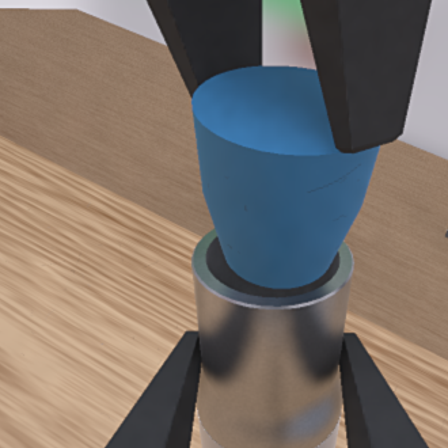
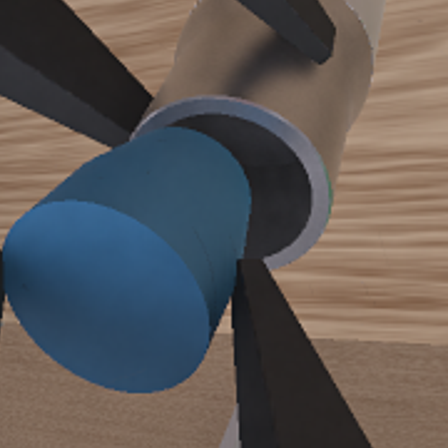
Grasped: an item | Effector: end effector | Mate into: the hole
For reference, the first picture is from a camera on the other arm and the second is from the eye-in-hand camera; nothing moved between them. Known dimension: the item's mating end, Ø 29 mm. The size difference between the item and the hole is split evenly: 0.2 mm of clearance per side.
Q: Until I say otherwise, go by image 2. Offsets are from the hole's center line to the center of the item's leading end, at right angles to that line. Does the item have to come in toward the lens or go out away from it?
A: out

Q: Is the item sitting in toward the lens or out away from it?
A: in

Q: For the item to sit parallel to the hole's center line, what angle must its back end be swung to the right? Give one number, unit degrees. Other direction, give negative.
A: 7

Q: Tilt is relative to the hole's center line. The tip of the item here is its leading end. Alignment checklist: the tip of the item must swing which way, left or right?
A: left
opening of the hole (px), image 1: [273, 254]
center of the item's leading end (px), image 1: [278, 249]
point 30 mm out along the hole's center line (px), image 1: [276, 118]
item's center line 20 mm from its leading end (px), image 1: [285, 162]
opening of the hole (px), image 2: [223, 191]
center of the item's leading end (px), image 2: [185, 188]
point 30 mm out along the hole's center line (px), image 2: [175, 312]
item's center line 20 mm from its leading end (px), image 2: [133, 257]
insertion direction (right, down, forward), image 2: [0.29, -0.51, 0.81]
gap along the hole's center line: 5.4 mm
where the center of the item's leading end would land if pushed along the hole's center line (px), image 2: [193, 170]
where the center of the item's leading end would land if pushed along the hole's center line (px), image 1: [277, 270]

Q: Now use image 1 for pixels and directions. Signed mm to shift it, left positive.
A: 1.0 mm

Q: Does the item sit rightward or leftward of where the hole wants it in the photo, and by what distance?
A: Rightward, 1.0 mm
